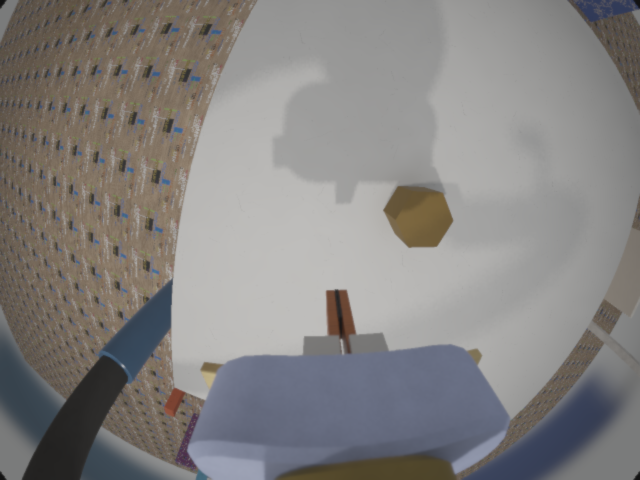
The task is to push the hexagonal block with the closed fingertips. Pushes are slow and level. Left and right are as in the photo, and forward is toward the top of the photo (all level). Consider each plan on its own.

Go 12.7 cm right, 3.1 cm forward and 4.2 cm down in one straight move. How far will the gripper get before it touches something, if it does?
All the way

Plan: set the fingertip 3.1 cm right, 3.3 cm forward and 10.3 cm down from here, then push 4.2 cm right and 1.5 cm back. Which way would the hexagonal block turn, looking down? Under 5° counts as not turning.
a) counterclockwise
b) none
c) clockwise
a

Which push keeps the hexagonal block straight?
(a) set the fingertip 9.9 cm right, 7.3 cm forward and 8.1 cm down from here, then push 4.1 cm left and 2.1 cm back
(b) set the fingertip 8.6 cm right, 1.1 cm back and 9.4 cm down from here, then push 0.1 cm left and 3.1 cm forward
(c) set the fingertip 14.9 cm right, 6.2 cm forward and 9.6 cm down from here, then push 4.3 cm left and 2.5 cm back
(b)

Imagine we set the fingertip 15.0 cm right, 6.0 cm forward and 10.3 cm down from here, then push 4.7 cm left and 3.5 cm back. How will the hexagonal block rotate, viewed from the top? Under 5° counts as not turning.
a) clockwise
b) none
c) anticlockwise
a

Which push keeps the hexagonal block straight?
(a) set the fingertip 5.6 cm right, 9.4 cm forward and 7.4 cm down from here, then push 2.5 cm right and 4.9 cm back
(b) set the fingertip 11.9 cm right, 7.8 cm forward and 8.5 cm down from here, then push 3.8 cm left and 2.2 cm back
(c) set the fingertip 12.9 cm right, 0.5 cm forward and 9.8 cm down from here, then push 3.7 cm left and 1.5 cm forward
(a)

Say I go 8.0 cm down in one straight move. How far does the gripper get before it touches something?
All the way

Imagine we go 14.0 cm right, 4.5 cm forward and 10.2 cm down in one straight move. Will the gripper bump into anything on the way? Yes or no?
Yes

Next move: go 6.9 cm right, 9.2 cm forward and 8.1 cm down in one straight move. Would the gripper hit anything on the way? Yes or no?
No
